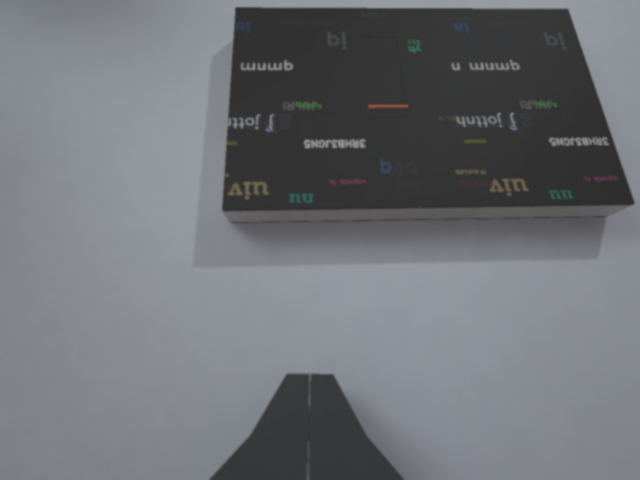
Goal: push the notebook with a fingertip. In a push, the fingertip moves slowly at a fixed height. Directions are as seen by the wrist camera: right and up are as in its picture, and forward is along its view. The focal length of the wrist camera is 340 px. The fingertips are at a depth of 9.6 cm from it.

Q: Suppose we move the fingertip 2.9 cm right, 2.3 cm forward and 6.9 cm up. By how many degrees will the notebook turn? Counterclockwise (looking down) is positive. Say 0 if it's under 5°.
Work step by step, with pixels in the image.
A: The push goes from (309, 386) to (395, 161).
In the image, it goes mostly up.
The center of mass is at (412, 107).
The push's line passes through the center of mass.
Pushing up, through the center of mass, slides it with almost no turn.
Answer: 0
